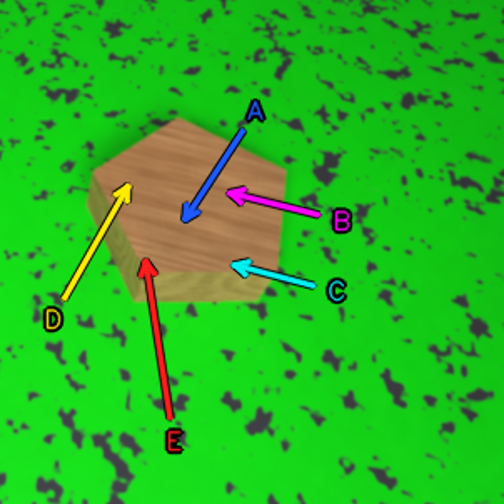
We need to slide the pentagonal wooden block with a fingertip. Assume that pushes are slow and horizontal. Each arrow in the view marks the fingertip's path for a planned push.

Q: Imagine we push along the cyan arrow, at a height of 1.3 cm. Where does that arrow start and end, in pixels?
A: From (313, 285) to (234, 264)

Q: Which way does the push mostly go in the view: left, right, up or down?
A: left

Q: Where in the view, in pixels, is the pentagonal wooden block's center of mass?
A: (188, 213)

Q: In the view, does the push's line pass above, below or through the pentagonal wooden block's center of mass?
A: Below it

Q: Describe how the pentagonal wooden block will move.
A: It slides, and turns clockwise by about 20° (seen from above).
